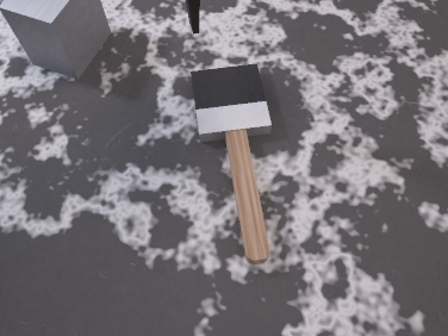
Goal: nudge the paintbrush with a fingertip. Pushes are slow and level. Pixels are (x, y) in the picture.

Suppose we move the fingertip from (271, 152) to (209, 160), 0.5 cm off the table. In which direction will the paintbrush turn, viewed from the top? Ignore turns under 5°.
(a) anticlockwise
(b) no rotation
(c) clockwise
c
